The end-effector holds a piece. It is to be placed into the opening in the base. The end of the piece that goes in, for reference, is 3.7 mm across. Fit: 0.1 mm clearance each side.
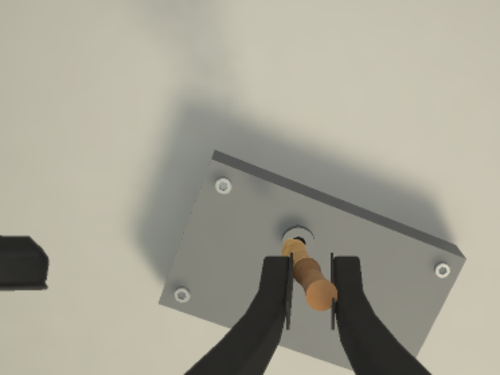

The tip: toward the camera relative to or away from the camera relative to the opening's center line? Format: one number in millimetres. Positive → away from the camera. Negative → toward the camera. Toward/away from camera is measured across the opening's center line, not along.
-2.6
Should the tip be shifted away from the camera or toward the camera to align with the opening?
away
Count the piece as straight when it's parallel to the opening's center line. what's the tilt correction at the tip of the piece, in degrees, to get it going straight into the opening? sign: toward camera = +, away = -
+7°
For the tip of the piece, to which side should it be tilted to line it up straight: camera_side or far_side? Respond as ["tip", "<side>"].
["tip", "camera_side"]
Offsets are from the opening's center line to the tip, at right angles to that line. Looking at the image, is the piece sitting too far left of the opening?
Yes
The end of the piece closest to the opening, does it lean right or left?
It leans left.
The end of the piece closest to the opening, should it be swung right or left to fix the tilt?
It should be swung right.
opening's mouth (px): x=298, y=243
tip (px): x=290, y=245
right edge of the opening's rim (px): x=305, y=243
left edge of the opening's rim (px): x=291, y=244
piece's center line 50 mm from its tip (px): x=320, y=293
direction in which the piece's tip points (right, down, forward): [-0.16, -0.24, 0.96]
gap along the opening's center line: 8.3 mm
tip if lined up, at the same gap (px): x=299, y=253
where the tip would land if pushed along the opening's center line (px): x=289, y=235
